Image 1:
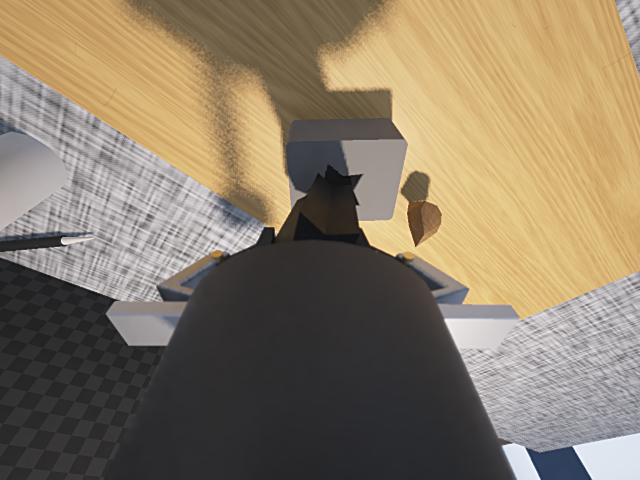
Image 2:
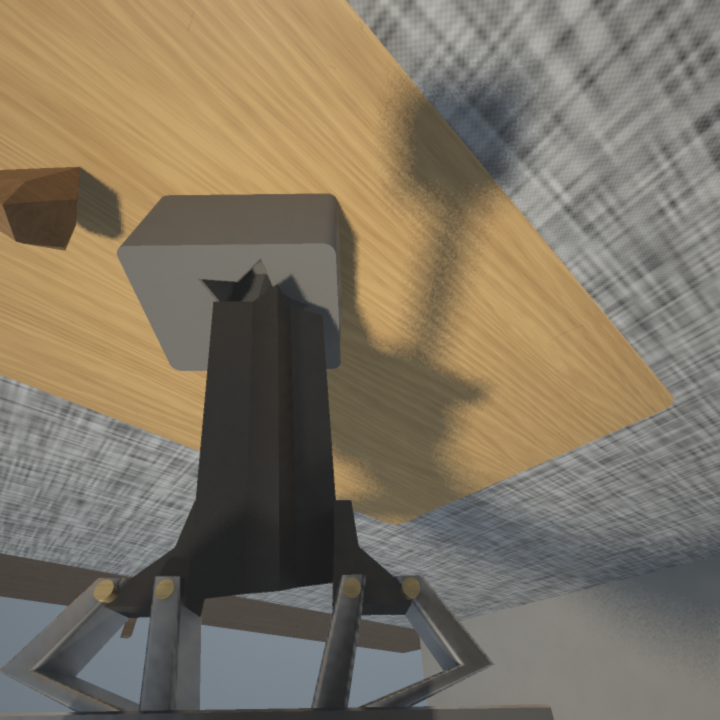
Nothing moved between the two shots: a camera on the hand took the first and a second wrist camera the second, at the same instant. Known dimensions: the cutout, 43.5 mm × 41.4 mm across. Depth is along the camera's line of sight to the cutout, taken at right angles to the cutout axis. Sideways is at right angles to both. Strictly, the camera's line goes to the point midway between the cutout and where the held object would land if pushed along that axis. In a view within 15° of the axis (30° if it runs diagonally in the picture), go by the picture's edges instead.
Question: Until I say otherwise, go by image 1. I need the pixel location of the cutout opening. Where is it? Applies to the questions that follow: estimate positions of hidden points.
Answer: (336,190)

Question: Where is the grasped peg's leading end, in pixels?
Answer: (326,201)

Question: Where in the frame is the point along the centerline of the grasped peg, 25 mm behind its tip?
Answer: (324,211)

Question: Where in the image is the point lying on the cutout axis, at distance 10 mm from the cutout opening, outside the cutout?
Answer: (337,197)

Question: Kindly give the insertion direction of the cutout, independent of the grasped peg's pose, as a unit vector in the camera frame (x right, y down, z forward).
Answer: [0.01, -0.64, 0.76]

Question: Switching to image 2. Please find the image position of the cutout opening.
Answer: (253,306)

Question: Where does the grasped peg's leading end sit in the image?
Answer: (267,318)

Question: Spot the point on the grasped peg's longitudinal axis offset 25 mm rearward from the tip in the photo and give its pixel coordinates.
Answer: (267,374)

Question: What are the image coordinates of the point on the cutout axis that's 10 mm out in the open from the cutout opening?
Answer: (248,321)

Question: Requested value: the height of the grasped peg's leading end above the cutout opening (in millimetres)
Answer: 11.1

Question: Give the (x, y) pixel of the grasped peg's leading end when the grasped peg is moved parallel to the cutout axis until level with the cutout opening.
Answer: (271,302)

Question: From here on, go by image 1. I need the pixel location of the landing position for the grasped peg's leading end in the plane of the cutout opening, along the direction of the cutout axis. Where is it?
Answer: (325,193)

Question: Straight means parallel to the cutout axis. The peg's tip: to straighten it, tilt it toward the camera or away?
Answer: Toward, by 18°.

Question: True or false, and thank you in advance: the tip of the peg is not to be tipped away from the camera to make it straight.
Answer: True

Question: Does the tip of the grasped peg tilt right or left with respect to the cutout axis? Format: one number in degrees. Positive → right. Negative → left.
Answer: +3

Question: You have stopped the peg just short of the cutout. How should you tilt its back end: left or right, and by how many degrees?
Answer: Right, 3°

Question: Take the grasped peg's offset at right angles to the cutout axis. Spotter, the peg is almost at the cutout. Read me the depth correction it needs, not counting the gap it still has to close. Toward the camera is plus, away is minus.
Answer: +1.4 mm

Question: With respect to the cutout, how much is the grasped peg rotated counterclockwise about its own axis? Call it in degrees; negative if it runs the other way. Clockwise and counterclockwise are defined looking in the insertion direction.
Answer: -1
